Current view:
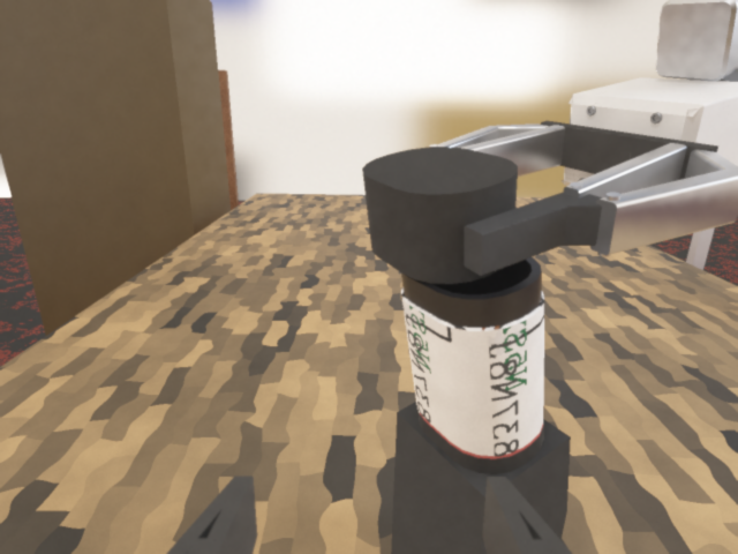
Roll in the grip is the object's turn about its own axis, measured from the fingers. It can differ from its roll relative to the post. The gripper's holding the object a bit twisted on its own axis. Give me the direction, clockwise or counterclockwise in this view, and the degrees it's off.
Counterclockwise, 2°
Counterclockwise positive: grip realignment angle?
-2°
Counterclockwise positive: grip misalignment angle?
+2°
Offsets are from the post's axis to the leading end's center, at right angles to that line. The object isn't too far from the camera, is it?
Yes, it is.
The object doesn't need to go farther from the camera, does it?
No, it doesn't.
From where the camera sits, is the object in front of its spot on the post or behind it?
behind
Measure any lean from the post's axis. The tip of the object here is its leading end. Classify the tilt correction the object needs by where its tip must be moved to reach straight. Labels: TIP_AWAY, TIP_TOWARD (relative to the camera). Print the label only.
TIP_TOWARD
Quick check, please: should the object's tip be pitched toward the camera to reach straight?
Yes
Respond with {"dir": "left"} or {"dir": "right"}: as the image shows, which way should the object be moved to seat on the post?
{"dir": "right"}
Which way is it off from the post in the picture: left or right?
Left
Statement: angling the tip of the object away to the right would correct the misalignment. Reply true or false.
true
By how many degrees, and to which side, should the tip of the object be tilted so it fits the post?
3° to the right
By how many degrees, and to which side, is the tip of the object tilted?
3° to the left
